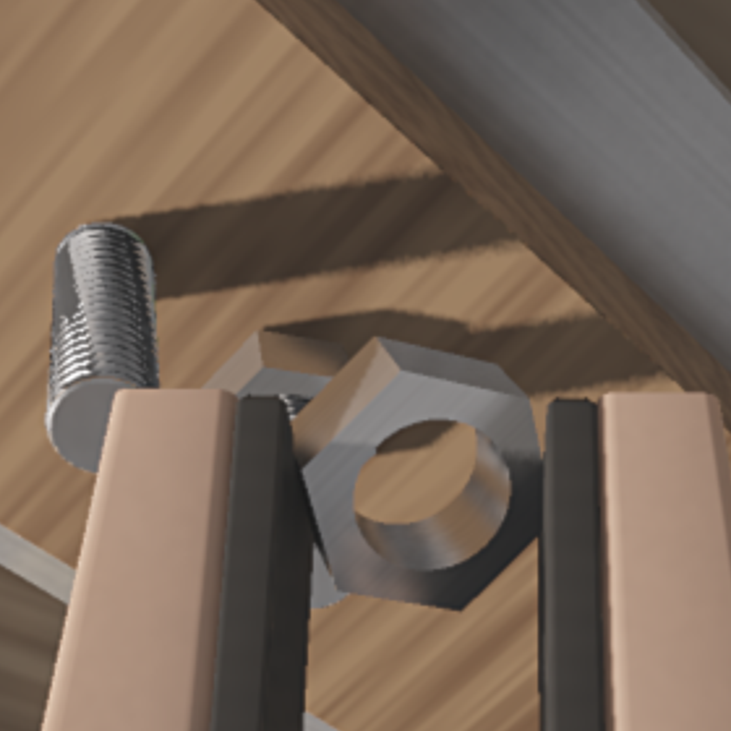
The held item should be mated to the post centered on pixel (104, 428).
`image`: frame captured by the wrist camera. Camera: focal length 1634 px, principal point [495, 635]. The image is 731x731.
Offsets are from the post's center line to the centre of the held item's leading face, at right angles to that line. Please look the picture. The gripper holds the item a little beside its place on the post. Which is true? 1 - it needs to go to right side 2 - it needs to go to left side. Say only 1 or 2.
2
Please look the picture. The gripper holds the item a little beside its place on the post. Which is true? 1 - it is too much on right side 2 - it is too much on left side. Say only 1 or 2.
1
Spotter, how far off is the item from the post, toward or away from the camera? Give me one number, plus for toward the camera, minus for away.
+6.2 mm
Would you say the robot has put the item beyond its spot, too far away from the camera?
No
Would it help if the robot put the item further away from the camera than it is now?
Yes
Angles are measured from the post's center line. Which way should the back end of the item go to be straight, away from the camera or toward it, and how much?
Away from the camera, 11 degrees.
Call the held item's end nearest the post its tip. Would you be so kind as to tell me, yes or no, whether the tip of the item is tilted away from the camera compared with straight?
Yes
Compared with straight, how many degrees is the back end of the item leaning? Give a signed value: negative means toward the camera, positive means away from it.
-11°
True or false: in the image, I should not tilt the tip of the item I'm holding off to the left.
True
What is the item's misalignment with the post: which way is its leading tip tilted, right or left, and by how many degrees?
Left, 6 degrees
